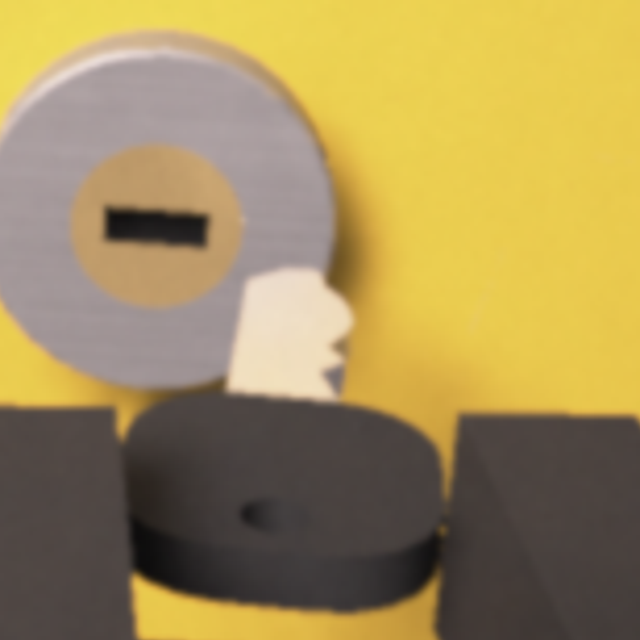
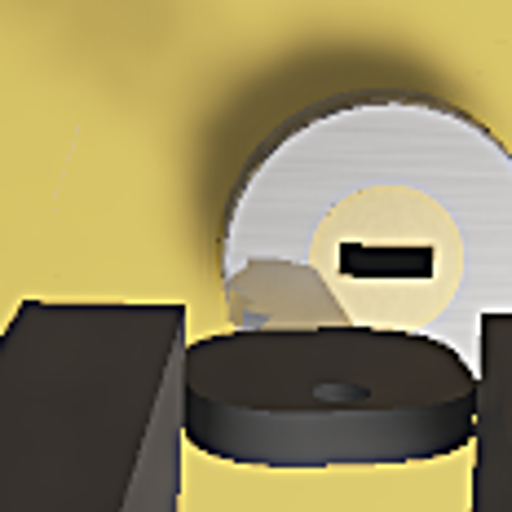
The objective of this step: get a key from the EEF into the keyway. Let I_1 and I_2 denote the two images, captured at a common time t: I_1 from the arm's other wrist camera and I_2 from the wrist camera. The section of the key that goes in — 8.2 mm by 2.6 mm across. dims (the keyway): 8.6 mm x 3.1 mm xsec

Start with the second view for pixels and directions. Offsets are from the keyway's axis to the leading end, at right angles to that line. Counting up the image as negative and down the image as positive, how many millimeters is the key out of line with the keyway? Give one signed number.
-1.6 mm
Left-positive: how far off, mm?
11.5 mm
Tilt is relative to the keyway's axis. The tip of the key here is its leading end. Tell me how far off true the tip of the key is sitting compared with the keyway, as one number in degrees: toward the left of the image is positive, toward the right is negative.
5°
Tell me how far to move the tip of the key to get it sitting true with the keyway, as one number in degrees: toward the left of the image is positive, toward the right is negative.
-5°
